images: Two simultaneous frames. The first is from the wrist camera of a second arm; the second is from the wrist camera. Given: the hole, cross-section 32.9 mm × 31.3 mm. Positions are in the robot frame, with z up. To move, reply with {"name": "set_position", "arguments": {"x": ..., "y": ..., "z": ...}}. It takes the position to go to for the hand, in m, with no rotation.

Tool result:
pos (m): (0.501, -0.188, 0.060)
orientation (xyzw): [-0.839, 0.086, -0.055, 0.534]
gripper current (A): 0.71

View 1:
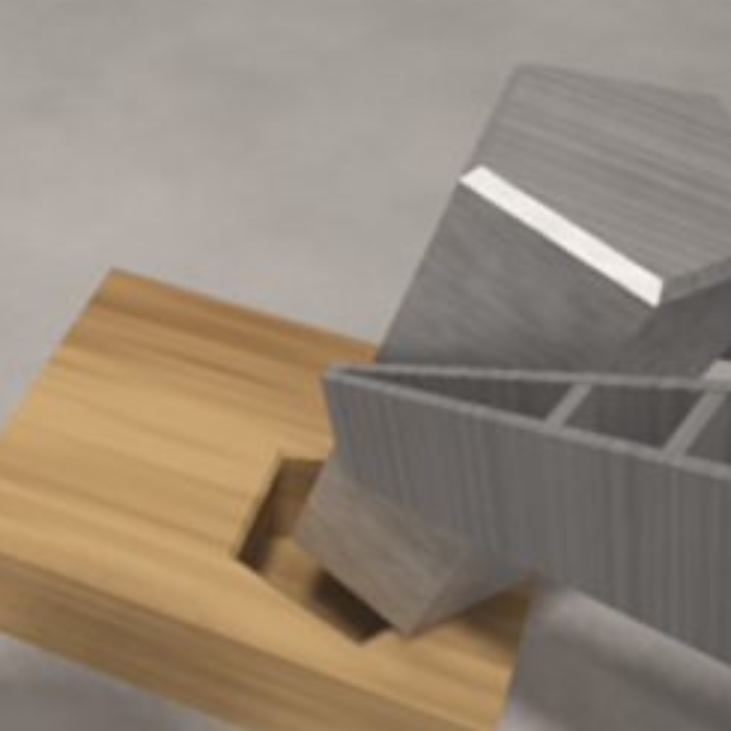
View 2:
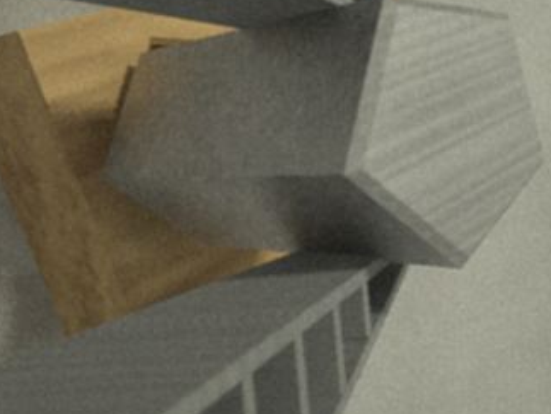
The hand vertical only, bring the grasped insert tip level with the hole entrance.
{"name": "set_position", "arguments": {"x": 0.501, "y": -0.188, "z": 0.057}}
